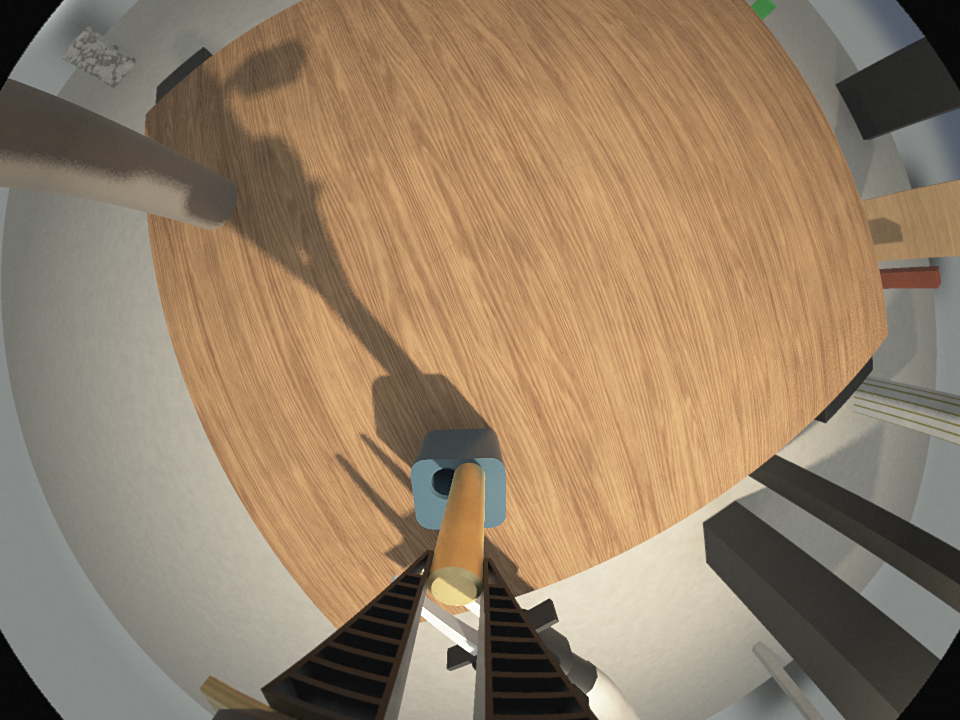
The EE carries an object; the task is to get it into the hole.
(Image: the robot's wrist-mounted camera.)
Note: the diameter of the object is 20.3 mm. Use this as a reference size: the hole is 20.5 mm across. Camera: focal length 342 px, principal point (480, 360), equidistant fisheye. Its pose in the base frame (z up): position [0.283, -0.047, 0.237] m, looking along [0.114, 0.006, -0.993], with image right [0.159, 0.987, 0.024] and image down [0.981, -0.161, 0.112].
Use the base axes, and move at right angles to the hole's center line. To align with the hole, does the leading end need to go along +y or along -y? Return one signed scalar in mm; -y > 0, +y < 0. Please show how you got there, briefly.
Move right ≈ -14.6 mm, along [0.25, 0.97, 0.00]
Move to the far side ≈ 7.4 mm, along [0.97, -0.25, 0.00]
y: -14.6 × 0.97 + 7.4 × -0.25 = -16.0 mm
Answer: +16.0

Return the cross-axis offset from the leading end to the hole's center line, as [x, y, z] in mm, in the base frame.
[3.5, -16.0, 0.0]

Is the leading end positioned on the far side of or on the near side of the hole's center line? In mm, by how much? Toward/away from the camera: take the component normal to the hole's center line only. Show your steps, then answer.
Leading end at (469, 476), hole at (446, 483)
Gap along the axis ≈ 0.7 mm
Pushed straight in, it lands at (469, 475)
Its miss has a component of 10.0 px to the near side
Scale that way ≈ 1.35 px/mm
Offset = 10.0 / 1.35 = 7.4 mm
Answer: near side, 7.4 mm

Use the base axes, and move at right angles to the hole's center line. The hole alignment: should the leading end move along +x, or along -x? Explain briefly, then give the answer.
Move right ≈ -14.6 mm, along [0.25, 0.97, 0.00]
Move to the far side ≈ 7.4 mm, along [0.97, -0.25, 0.00]
x: -14.6 × 0.25 + 7.4 × 0.97 = 3.5 mm
Answer: +x

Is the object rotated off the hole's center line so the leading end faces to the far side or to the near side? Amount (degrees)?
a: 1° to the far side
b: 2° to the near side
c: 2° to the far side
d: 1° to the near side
c

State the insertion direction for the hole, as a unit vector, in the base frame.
[0.00, 0.00, -1.00]

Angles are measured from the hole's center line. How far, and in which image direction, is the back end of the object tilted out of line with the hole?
3° to the left

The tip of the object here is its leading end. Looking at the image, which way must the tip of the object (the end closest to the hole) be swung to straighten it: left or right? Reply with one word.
left

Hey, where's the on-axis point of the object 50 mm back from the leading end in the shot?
(464, 513)

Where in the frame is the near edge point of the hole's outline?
(447, 469)

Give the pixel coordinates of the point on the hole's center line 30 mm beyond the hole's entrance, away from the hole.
(443, 506)

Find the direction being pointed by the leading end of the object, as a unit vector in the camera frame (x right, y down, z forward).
[0.02, -0.06, 1.00]
